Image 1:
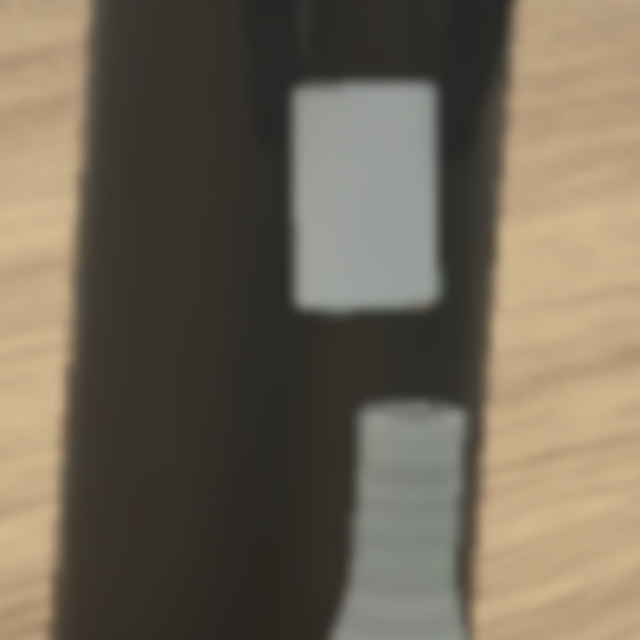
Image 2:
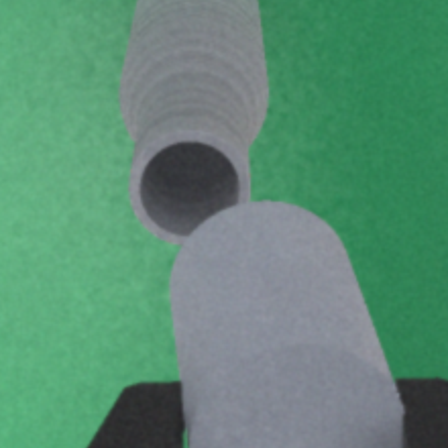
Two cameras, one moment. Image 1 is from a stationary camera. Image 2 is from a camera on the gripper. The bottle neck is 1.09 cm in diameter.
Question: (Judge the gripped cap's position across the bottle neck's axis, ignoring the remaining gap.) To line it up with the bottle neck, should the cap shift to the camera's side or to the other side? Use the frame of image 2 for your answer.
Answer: the camera's side
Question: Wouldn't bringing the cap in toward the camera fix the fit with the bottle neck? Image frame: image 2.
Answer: Yes
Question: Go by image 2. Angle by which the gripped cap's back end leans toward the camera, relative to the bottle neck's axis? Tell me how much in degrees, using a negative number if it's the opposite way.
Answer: -5
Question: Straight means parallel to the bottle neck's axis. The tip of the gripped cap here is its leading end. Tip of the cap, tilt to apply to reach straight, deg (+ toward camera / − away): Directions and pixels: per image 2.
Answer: -5°
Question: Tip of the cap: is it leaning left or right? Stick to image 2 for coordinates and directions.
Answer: Left.
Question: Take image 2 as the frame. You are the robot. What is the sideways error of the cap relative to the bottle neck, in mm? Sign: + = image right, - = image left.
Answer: +5.9 mm
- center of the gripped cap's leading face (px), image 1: (367, 302)
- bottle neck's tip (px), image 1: (413, 412)
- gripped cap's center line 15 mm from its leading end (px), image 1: (365, 164)
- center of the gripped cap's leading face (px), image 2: (260, 283)
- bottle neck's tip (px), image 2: (189, 189)
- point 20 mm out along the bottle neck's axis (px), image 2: (185, 277)
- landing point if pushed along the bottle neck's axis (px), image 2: (257, 234)
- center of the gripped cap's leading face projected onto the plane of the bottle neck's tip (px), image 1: (361, 403)
